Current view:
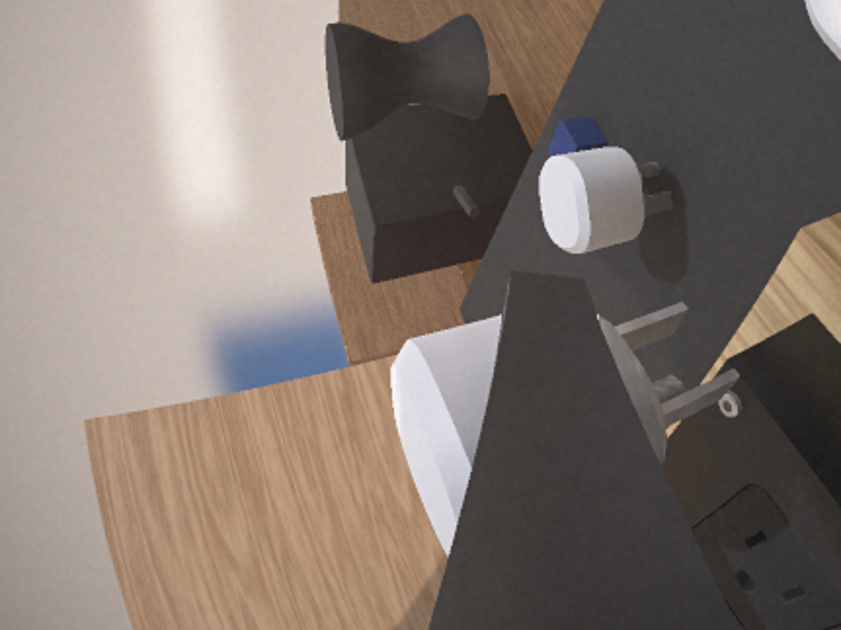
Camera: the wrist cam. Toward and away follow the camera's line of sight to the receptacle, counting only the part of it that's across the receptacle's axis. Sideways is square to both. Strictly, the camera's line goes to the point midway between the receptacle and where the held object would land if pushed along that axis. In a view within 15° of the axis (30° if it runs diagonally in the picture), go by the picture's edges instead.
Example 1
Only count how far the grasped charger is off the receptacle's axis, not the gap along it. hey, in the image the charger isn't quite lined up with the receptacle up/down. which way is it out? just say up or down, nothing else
up
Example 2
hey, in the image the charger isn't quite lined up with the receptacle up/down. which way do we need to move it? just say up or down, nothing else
down
